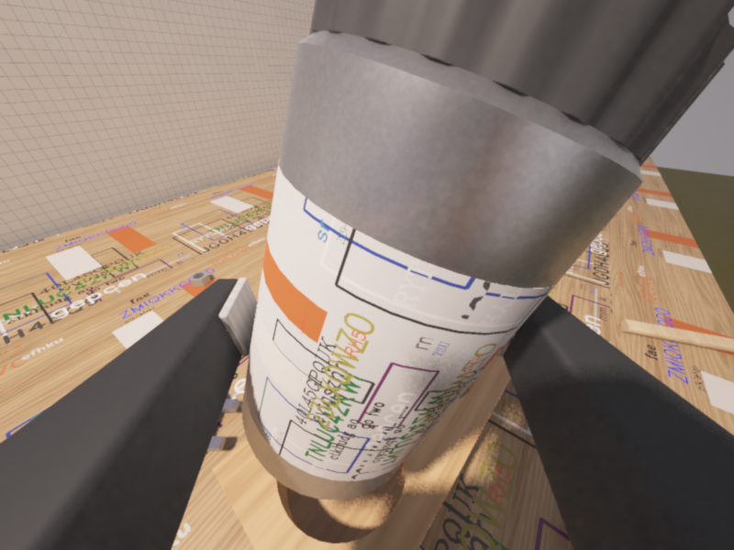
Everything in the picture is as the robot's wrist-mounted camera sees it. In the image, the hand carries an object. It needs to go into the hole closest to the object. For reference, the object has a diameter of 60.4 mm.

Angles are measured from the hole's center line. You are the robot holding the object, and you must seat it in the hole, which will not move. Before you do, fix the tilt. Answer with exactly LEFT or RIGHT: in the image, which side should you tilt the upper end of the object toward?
LEFT
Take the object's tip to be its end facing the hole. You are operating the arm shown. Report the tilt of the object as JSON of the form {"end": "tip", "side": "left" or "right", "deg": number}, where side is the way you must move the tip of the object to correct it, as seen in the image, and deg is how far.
{"end": "tip", "side": "right", "deg": 20}
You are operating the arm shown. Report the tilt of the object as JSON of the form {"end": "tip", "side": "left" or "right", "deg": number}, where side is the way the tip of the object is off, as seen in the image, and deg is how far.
{"end": "tip", "side": "left", "deg": 20}
